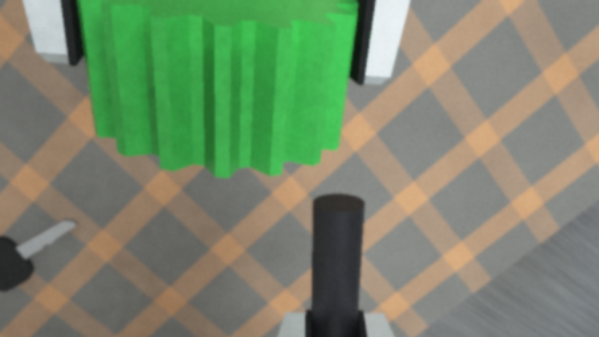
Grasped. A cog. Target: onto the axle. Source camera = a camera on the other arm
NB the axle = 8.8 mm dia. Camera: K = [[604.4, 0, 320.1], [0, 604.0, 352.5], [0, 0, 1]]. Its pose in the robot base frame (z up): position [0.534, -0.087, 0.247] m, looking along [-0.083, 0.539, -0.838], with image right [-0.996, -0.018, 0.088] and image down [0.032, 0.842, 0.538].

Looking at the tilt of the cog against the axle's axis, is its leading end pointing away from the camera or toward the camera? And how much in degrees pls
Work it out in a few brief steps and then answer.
Leading end at (220, 122)
10 mm back along its center line: (221, 54)
If it were straight, that would be at (216, 51)
The difference has a component of 1.6 px toward the camera
At about 1.13 px/mm, that's 1.6 / 1.13 = 1.4 mm
Its rear end leans asin(1.4 / 10) = 8° that way, so its leading end points away from the camera
Answer: 8° away
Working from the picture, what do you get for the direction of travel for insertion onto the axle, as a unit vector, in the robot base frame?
[0.00, 1.00, -0.02]
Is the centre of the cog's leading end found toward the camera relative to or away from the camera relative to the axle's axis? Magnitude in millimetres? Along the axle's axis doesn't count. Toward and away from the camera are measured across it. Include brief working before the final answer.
Leading end at (220, 122), axle at (338, 202)
Gap along the axis ≈ 12.2 mm
Pushed straight on, it lands at (226, 198)
Its miss has a component of 4.2 px away from the camera
Scale that way ≈ 2.07 px/mm
Offset = 4.2 / 2.07 = 2.0 mm
Answer: 2.0 mm away
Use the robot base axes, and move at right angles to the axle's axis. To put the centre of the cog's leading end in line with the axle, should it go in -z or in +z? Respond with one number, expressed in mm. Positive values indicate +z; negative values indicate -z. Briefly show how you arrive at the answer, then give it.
Move right ≈ 18.8 mm, along [-1.00, 0.00, 0.03]
Move away from the camera ≈ -2.0 mm, along [-0.03, -0.02, -1.00]
z: 18.8 × 0.03 + -2.0 × -1.0 = 2.6 mm
Answer: 2.6
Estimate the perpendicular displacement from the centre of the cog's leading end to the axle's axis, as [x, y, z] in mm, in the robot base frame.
[-18.7, 0.1, 2.6]
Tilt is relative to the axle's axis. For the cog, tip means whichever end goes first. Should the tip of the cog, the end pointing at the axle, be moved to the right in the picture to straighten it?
Yes
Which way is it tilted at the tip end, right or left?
left
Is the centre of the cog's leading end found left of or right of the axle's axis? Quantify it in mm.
18.8 mm left
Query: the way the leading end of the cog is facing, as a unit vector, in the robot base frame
[0.08, 0.98, -0.16]
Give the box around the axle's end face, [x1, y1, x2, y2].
[312, 193, 364, 211]
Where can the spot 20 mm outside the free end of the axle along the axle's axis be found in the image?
(343, 71)
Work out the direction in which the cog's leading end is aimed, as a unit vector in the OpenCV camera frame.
[-0.11, 0.75, 0.66]
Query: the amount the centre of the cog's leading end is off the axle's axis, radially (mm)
18.9
